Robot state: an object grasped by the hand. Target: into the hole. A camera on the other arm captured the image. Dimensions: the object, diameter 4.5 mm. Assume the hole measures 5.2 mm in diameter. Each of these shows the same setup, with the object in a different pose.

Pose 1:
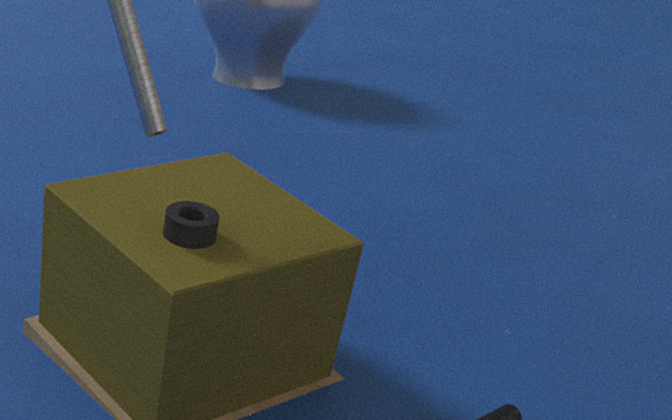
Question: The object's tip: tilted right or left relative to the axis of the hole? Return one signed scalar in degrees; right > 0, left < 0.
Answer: +22.9
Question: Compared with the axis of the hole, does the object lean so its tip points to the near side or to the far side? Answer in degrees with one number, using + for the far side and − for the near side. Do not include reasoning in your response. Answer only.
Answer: -22.9
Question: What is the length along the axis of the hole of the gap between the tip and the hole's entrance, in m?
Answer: 0.0121

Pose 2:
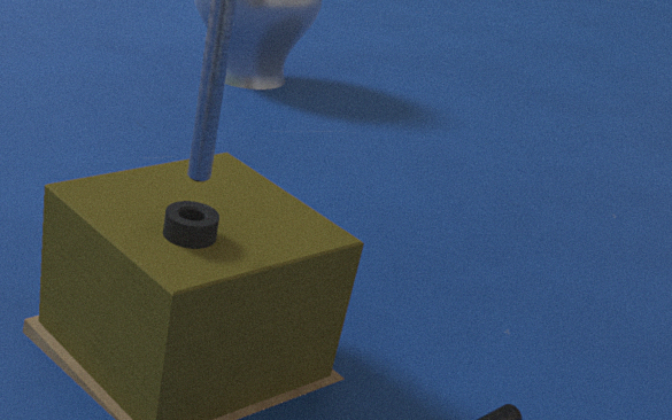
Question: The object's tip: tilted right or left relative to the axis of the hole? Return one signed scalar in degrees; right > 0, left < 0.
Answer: -0.1
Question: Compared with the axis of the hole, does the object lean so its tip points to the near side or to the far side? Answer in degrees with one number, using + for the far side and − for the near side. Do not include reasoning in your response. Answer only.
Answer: 0.0
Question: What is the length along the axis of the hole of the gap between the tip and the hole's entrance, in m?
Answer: 0.0075

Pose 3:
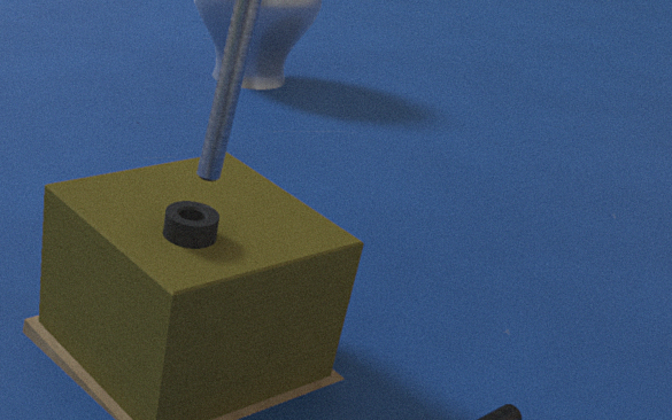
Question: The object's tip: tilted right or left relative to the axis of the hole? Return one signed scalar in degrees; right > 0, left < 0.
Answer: -4.5
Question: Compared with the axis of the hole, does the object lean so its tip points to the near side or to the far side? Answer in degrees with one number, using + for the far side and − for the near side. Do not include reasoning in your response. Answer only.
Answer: -7.0
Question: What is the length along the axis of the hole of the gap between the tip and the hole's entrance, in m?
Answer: 0.0087

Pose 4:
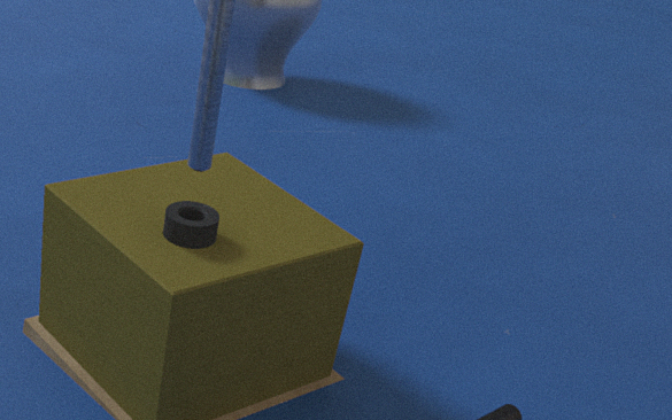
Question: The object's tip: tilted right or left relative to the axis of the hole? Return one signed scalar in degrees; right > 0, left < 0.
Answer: 0.0
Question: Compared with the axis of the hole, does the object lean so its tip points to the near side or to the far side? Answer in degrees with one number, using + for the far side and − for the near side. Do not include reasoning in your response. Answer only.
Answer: 0.0
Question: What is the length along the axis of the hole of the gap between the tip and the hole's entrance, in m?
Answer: 0.0097

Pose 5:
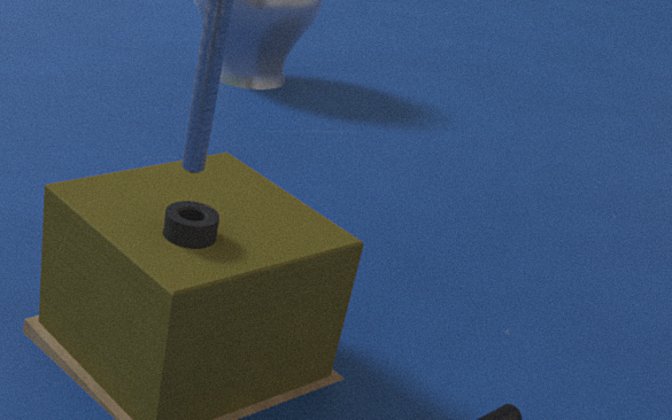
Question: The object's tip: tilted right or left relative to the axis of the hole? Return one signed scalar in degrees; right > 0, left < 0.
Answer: -1.4
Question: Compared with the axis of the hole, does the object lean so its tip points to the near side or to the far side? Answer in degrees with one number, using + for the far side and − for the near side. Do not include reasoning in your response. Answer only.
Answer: +3.9
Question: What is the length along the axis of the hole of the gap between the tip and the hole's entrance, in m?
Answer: 0.0093

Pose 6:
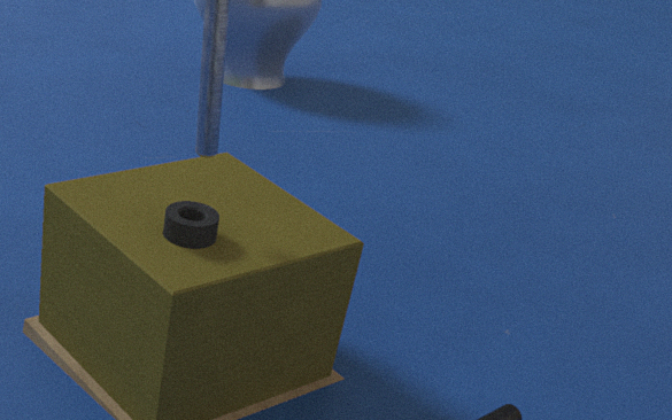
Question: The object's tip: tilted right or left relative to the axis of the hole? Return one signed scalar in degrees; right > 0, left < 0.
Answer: +3.9
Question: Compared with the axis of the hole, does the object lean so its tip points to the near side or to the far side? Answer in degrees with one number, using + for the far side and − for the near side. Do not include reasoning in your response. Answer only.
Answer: -3.3
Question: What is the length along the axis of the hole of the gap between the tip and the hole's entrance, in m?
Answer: 0.0091

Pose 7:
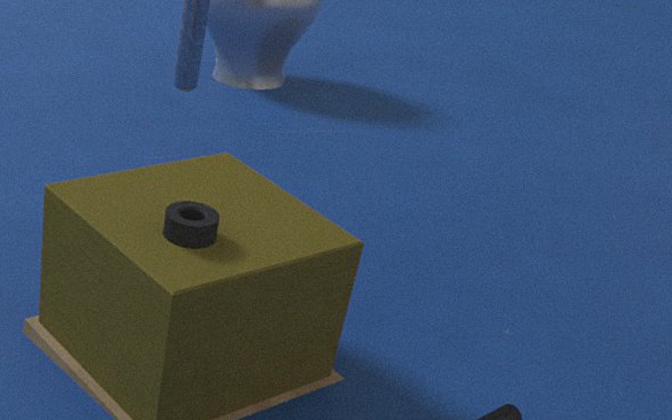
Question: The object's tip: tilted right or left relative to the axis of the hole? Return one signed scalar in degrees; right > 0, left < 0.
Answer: -1.0
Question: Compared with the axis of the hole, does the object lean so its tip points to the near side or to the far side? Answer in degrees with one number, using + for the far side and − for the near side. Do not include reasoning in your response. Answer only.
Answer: +6.6
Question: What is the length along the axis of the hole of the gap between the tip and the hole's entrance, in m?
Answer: 0.0243

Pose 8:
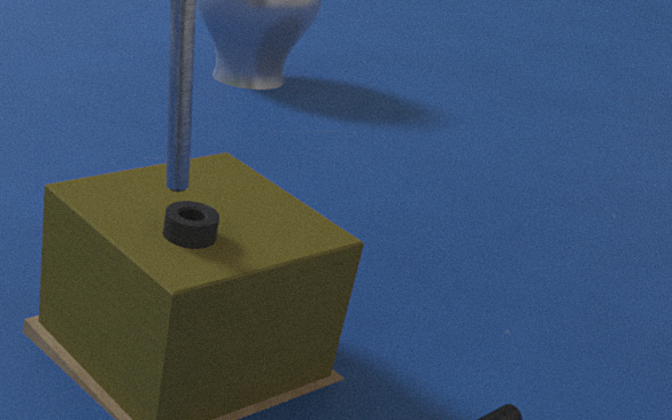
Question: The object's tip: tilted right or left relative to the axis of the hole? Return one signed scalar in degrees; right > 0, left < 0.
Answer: +5.2
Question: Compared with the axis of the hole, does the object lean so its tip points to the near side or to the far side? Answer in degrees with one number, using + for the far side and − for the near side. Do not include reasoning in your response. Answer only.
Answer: -4.8
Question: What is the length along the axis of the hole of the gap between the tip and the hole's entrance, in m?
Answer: 0.0053
